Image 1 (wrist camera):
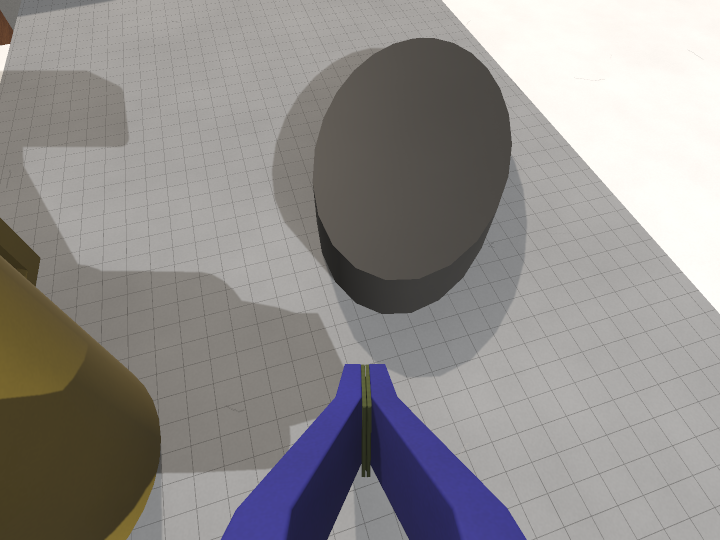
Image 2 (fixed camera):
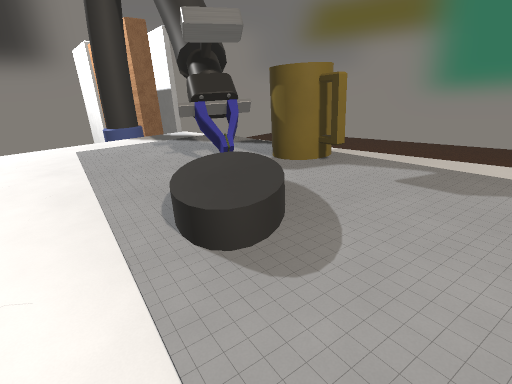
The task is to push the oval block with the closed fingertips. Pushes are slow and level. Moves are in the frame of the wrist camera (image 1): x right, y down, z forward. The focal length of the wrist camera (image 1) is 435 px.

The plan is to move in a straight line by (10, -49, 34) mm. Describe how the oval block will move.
It slides along with almost no turn.

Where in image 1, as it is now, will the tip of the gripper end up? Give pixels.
(389, 237)
